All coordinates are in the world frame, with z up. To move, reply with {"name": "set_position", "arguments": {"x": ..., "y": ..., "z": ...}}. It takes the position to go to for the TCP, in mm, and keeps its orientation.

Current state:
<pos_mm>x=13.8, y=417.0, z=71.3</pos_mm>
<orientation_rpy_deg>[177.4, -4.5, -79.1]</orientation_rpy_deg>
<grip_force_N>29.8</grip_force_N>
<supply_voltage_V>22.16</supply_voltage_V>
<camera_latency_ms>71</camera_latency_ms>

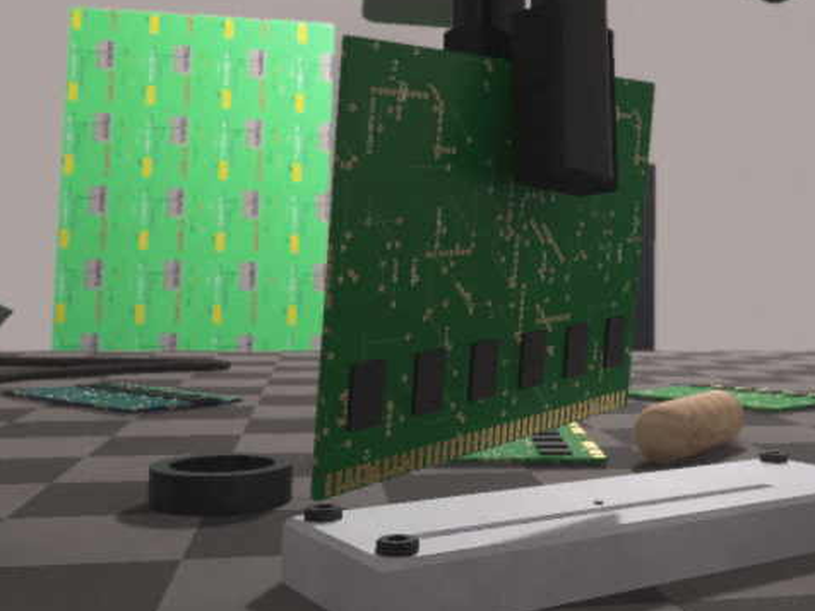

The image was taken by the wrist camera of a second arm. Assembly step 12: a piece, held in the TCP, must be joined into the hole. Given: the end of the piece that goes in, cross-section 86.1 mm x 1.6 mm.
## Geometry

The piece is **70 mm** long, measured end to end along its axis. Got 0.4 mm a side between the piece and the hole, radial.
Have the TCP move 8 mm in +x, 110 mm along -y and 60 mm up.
{"name": "set_position", "arguments": {"x": 21.8, "y": 307.0, "z": 131.3}}
